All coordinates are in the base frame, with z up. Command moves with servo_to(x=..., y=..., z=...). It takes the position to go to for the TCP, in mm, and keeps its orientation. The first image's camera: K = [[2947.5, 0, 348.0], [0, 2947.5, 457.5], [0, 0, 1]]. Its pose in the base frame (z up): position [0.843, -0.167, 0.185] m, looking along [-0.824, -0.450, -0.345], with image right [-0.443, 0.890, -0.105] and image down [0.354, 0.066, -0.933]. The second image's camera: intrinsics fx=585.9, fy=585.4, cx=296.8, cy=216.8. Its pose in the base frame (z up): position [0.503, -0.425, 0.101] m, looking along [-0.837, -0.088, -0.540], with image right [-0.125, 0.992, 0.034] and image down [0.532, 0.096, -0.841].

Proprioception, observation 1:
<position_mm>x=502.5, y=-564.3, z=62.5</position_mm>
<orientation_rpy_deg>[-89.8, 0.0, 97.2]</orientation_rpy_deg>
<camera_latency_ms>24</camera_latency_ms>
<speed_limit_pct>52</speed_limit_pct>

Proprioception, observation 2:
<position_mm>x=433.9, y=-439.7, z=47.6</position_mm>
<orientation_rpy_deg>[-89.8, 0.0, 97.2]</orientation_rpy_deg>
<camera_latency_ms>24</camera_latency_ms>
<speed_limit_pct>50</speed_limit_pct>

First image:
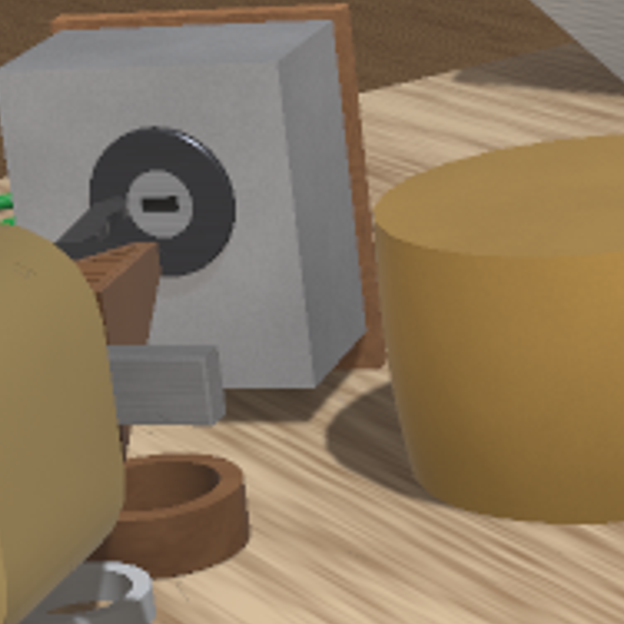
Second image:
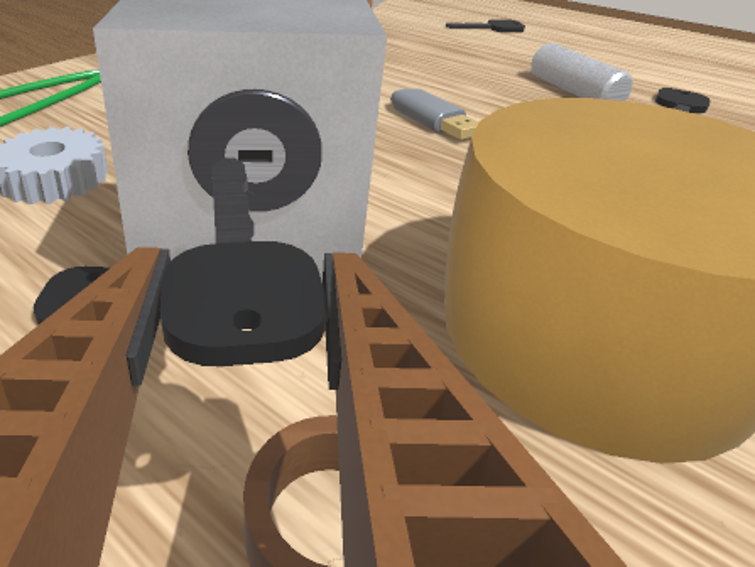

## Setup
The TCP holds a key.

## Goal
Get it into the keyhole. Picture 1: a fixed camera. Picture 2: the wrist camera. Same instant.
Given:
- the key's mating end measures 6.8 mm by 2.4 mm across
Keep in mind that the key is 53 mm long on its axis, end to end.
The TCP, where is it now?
x=433.9, y=-439.7, z=47.6
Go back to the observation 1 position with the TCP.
servo_to(x=502.5, y=-564.3, z=62.5)
